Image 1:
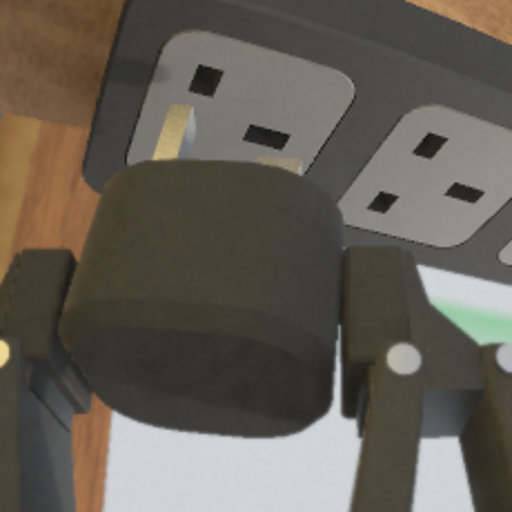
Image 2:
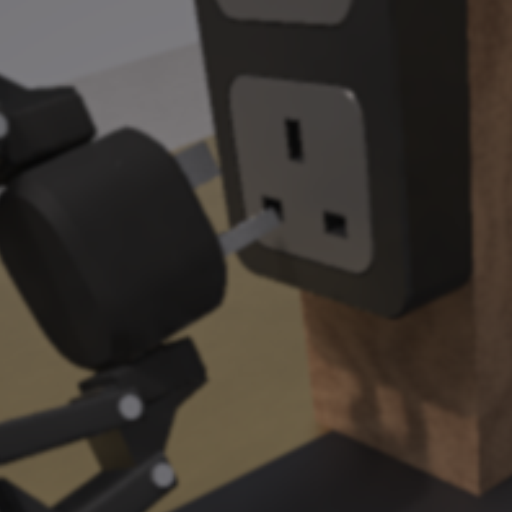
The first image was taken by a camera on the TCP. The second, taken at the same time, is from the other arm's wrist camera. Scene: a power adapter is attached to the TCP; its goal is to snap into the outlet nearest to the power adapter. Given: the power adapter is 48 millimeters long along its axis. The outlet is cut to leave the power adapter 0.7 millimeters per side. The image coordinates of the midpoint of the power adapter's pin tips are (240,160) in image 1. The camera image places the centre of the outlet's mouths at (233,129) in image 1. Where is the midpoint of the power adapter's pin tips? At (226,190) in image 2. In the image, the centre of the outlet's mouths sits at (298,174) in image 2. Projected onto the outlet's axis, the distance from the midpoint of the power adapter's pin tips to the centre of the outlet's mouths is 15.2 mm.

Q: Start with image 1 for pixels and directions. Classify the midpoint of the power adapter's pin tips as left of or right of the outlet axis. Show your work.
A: Tip at (240,160), outlet at (233,129)
Gap along the axis ≈ 15.2 mm
Pushed straight in, it lands at (242,105)
Its miss has a component of 8.5 px right
Scale that way ≈ 4.82 px/mm
Offset = 8.5 / 4.82 = 1.8 mm
So: Right
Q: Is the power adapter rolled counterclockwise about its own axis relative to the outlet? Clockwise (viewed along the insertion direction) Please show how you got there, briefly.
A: Across its tip, its midline runs from (181,158) to (301,164)
Matched to the outlet, that would run from (183,141) to (296,180)
So it's rolled about 24° counterclockwise
So: Yes
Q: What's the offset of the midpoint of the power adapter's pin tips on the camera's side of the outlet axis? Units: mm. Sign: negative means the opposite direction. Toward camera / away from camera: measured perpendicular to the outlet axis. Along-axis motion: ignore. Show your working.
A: Image 1: tip at (240,160), outlet at (233,129)
Image 2: tip at (226,190), outlet at (298,174)
Let g be the gap along the axis, d the offset away from image 1's camera, and s the offset to the right in image 1
s ≈ 1.8 mm
In image 1 it looks 6.0 mm out along the axis: 0.71 g + 0.7 d - 0.01 s = 6.0
In image 2 it looks 16.2 mm out along the axis: 0.8 g - 0.6 d - 0.02 s = 16.2
Solving: g = 15.2 mm, d = -6.8 mm
So: 6.8
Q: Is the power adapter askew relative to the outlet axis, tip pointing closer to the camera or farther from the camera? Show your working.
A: If it were straight, the power adapter would be seen about 48° from end-on
It's seen about 47° from end-on
Its rear end leans 48 - 47 = 1° closer to the camera, so its tip points farther from the camera
So: Farther
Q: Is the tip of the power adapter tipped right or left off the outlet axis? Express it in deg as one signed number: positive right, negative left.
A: 7
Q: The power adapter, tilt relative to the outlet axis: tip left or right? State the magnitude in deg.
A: 7 degrees right
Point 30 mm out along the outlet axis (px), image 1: (228,245)
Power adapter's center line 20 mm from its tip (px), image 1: (223,244)
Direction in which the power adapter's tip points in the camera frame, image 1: [0.08, -0.83, 0.55]
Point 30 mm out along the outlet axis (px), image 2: (191,213)
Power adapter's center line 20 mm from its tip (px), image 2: (155,228)
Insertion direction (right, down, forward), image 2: [0.75, -0.43, 0.50]
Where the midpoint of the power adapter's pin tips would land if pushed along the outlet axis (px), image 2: (278,172)
